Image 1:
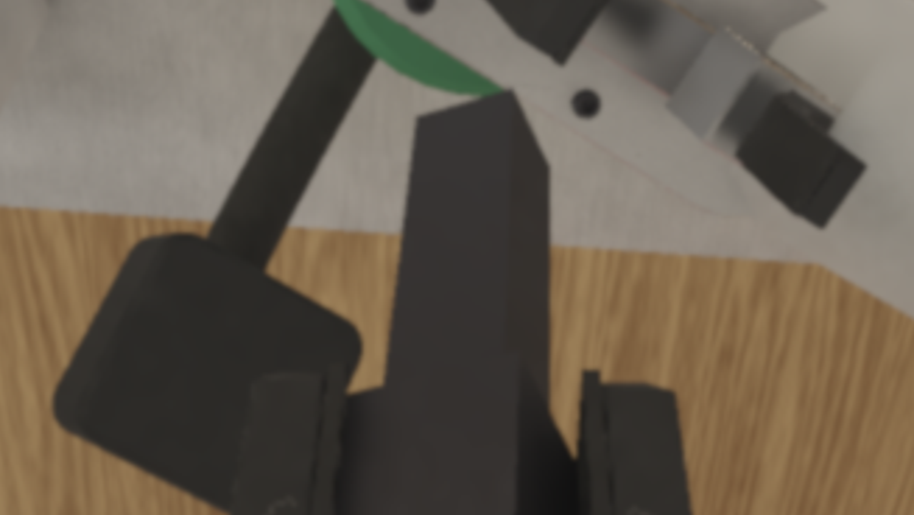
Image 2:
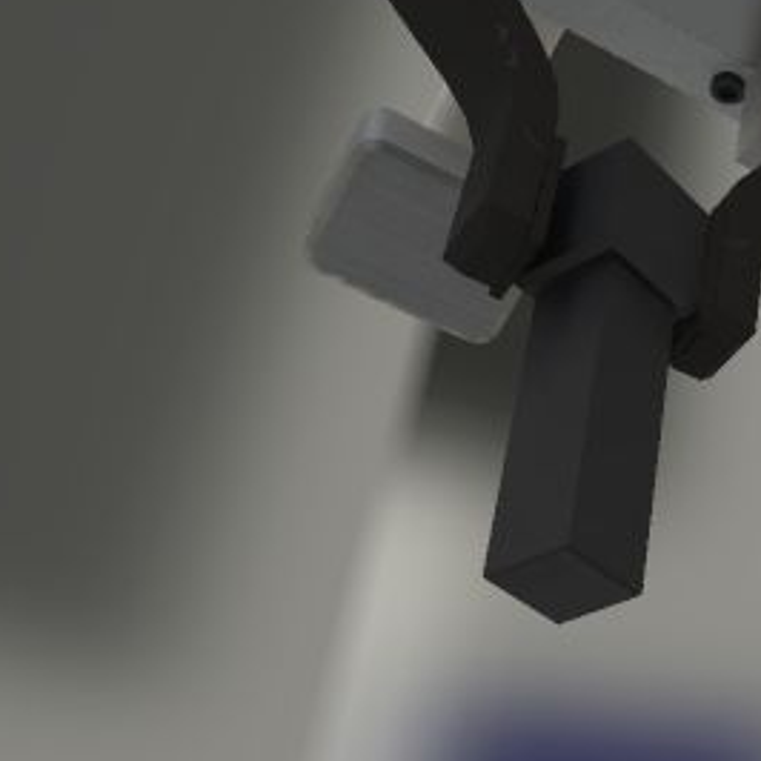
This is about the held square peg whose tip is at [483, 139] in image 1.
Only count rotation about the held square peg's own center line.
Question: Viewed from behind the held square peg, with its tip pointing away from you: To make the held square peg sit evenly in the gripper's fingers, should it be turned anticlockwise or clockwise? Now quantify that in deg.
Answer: clockwise, 23°

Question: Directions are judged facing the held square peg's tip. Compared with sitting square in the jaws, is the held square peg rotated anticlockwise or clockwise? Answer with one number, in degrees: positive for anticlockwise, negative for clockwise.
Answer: -23

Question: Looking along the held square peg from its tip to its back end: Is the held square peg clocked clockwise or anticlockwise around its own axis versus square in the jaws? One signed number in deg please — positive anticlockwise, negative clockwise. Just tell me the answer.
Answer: -23
